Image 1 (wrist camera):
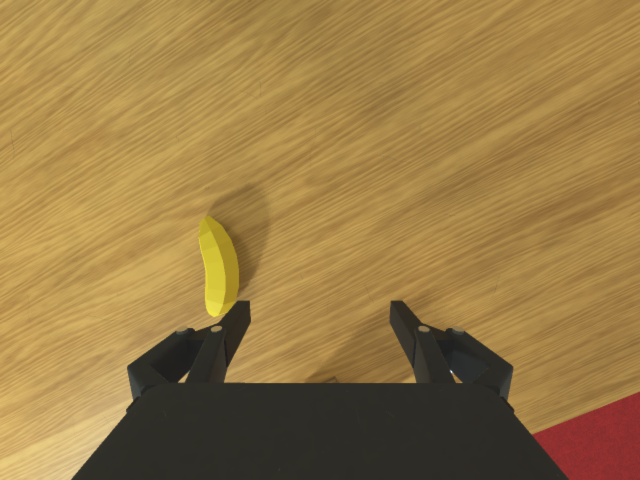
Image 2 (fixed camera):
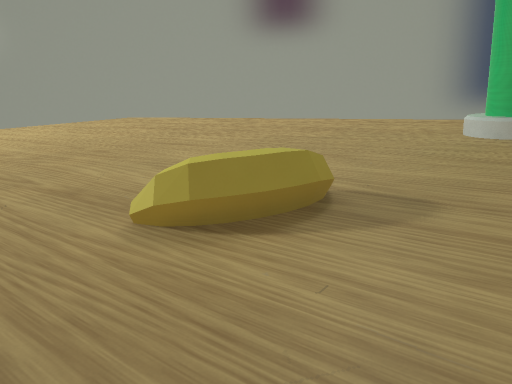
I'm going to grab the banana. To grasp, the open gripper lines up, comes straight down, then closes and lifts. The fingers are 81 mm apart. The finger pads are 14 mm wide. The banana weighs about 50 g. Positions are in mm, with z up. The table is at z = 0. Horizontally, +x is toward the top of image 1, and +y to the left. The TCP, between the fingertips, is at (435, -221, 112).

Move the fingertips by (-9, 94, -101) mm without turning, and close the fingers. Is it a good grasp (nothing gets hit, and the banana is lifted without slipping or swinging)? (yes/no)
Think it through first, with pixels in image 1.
Open fingertips: (181, 268) and (265, 268)
Their height above the table: 11 mm
Way in: clear.
The fingers overlap it by 17 mm from their tips.
Width at the pads: 32 mm
Once gripped, the pads press on it head-on.
Weight: about 50 g
Center of mass: (219, 270), 4 mm horizontally from the middle of where it's gripped
The pads can hold that.
Answer: yes
